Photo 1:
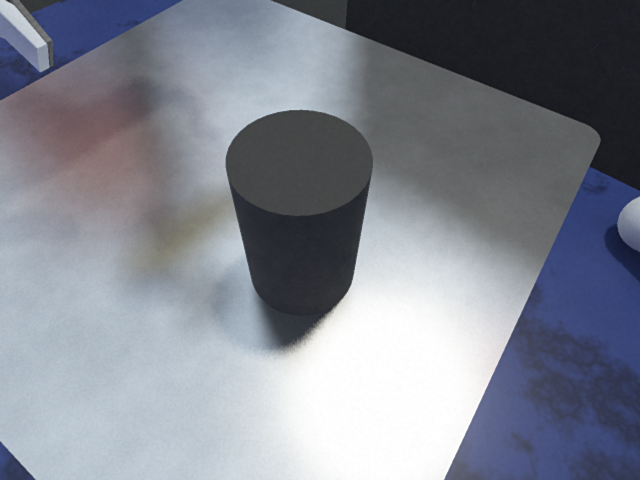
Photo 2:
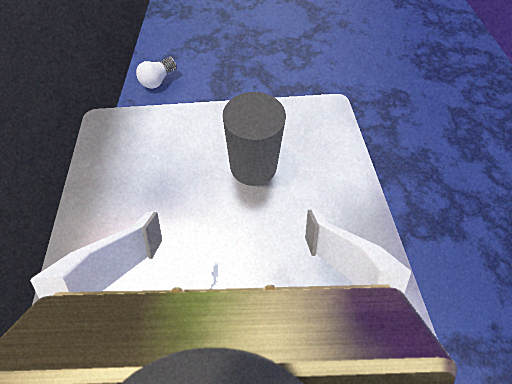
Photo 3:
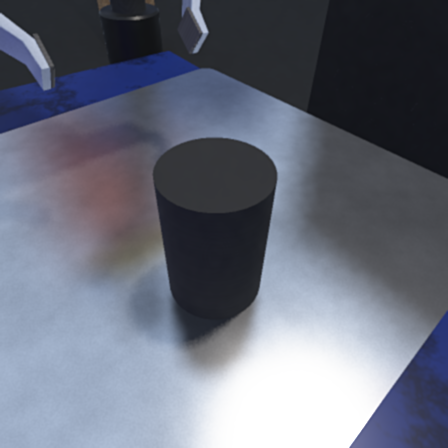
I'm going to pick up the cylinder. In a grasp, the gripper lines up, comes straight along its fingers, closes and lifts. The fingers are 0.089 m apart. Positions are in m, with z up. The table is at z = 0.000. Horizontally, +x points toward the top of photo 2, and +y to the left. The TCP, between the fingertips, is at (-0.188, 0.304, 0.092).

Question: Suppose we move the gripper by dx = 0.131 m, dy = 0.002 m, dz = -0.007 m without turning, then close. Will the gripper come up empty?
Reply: Yes.

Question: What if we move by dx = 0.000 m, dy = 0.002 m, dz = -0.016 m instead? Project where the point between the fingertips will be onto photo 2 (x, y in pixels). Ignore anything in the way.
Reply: (232, 232)

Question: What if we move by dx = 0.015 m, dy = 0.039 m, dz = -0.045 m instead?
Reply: (189, 224)

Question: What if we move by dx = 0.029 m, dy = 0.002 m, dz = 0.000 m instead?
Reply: (232, 183)

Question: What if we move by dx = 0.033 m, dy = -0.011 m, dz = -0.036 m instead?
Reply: (251, 200)

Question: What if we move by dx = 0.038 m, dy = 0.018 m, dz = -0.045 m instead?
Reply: (218, 198)

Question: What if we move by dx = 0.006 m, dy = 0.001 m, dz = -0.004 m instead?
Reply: (233, 218)

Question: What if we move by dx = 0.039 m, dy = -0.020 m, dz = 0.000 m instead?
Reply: (265, 171)

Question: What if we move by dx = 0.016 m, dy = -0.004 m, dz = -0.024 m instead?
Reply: (241, 214)
